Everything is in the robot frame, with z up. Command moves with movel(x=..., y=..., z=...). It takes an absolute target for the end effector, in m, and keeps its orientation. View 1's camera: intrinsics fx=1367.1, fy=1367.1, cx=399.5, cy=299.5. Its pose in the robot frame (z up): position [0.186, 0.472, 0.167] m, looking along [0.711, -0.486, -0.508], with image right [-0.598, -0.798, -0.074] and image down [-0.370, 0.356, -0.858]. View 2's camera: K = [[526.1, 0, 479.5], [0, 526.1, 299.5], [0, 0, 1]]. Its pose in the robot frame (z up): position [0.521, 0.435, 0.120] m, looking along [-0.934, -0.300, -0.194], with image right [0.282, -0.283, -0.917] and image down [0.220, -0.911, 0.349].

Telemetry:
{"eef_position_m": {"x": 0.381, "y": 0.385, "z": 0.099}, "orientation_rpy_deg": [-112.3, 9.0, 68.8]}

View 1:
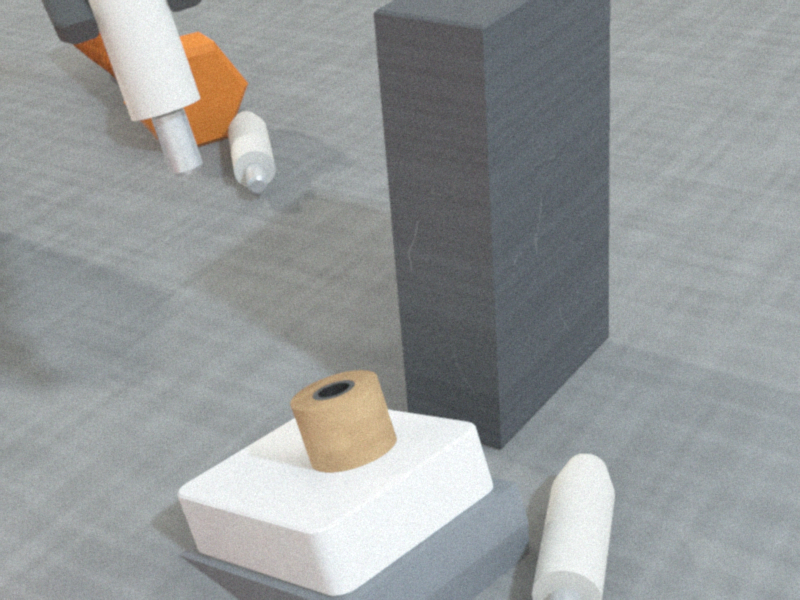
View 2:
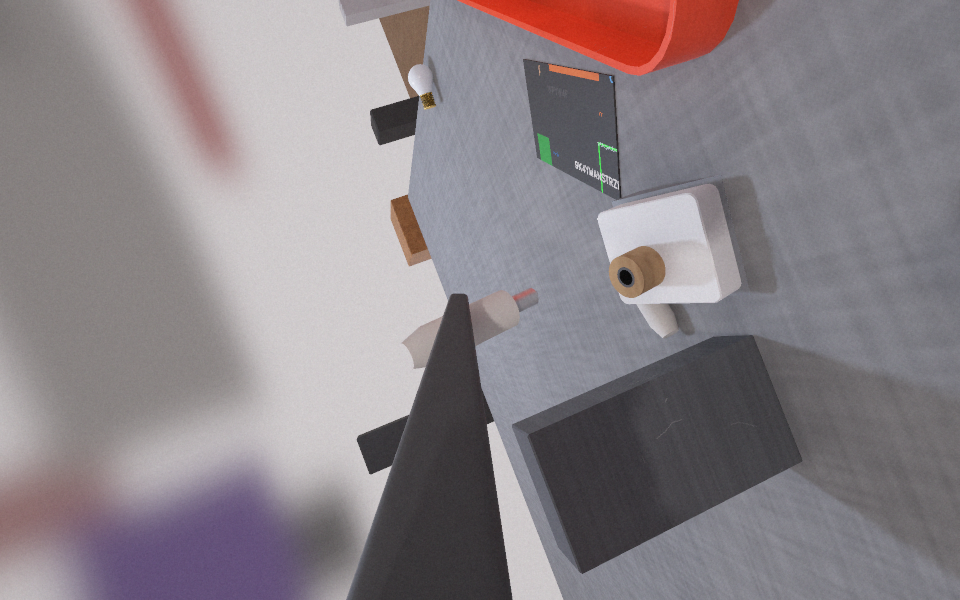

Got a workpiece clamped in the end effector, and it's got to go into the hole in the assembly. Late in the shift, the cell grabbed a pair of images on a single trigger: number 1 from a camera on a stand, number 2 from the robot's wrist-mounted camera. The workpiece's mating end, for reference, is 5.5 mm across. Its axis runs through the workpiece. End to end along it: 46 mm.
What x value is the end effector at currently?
0.381 m
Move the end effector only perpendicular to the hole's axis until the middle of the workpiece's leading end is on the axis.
movel(x=0.377, y=0.375, z=0.101)
